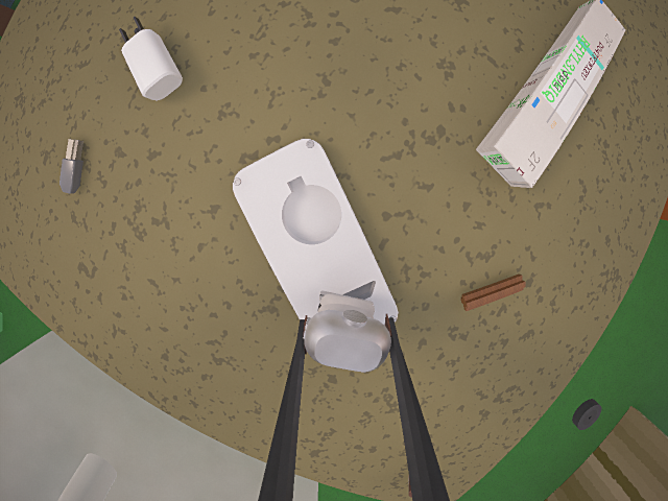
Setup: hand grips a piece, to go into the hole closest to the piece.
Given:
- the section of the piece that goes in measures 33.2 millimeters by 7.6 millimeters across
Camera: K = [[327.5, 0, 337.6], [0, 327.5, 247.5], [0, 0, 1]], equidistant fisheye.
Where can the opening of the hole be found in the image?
(352, 297)
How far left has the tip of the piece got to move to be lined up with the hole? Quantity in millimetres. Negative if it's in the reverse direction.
-4.3
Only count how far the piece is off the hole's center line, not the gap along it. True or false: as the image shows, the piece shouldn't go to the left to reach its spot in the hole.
True
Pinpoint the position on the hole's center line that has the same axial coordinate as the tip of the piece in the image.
(352, 298)
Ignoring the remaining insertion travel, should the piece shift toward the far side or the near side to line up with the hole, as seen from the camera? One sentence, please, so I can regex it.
It should shift toward the near side.
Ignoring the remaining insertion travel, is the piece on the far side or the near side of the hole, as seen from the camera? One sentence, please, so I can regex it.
It is on the far side.
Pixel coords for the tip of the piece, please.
(345, 301)
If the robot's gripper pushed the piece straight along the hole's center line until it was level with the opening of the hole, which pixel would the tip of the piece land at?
(345, 300)
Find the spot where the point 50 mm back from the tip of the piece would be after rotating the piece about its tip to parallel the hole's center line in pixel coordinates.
(349, 338)
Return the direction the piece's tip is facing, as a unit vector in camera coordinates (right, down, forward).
[0.00, -0.29, 0.96]
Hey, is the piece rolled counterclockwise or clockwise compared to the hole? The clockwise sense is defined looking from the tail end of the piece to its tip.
clockwise
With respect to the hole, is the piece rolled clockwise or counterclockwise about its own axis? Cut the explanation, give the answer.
clockwise
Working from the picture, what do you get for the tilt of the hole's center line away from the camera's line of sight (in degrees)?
21°
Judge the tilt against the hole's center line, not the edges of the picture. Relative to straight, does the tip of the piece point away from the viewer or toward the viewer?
toward
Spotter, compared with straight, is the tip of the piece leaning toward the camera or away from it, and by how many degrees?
Toward the camera, 5°
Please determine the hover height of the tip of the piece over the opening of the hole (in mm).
0.5 mm
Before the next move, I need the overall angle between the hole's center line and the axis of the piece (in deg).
5°
